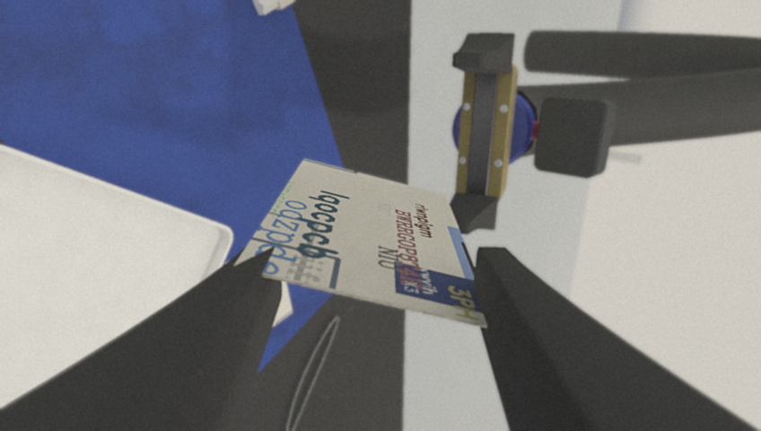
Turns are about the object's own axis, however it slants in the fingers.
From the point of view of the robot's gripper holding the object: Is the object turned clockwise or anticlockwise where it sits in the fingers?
clockwise
